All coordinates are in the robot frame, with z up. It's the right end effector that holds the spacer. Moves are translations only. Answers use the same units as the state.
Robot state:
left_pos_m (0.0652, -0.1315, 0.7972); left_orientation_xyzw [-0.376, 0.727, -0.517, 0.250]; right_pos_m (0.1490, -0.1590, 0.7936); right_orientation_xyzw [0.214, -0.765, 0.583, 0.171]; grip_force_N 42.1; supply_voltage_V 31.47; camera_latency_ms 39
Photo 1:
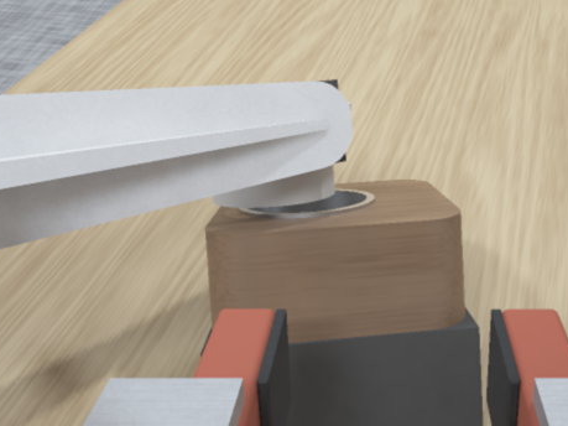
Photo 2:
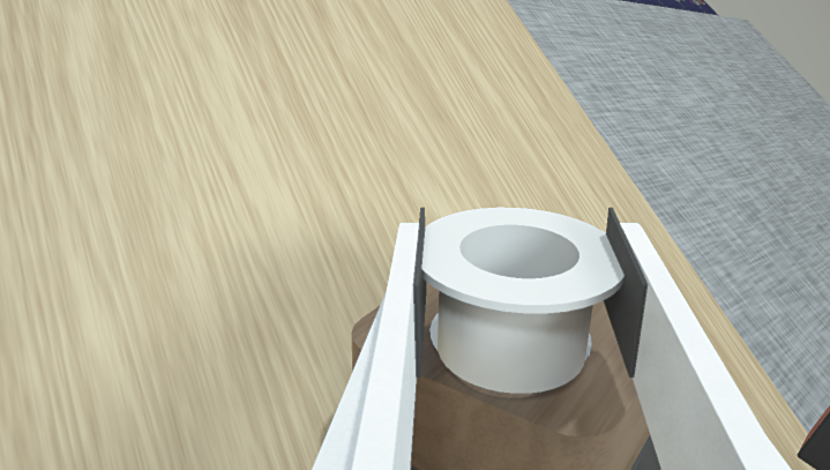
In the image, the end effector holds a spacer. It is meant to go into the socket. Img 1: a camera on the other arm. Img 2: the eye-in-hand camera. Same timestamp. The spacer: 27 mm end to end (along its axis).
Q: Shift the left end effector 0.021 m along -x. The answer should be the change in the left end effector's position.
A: (-0.0210, 0.0000, 0.0000)
